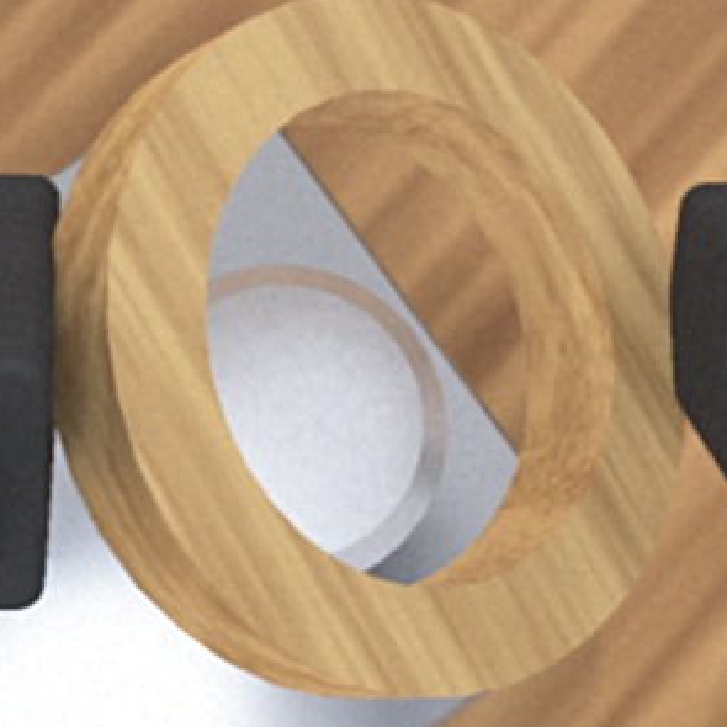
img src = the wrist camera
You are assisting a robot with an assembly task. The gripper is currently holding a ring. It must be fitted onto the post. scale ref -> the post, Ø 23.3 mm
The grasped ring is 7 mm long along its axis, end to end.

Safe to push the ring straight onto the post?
No. Swing the ring's rear end 28.1° to the left, pivoting on its bottom. Then slide it straight on.
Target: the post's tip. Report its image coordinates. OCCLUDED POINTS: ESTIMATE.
(285, 420)
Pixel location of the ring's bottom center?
(342, 355)
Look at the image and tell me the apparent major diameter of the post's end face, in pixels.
278
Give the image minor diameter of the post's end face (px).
270
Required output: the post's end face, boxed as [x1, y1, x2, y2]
[147, 285, 423, 559]
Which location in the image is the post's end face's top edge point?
(282, 285)
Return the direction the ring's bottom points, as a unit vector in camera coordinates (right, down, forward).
[-0.48, 0.19, 0.86]
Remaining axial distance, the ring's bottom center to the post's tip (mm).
Hard to tell when looking along the axis: roughly 18 to 33 mm. A look from the side would help.
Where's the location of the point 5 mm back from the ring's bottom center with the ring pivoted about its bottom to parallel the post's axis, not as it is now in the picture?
(353, 338)
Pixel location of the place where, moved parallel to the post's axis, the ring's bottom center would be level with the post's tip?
(299, 421)
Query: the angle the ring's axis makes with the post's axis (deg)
28.1
